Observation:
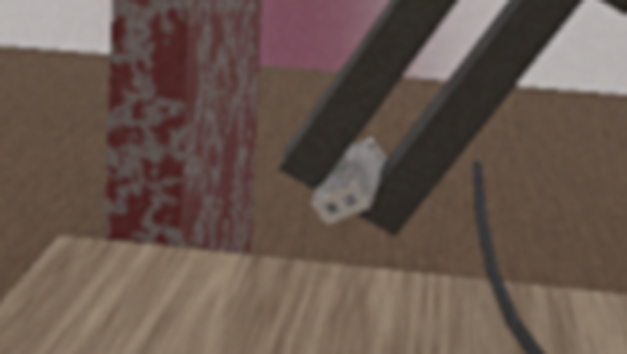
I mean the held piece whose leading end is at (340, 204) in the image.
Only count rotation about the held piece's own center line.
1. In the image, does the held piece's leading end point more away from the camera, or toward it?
Toward

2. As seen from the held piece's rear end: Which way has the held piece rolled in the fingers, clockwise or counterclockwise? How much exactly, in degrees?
25° counterclockwise

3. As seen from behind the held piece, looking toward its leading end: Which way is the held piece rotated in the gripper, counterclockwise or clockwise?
Counterclockwise
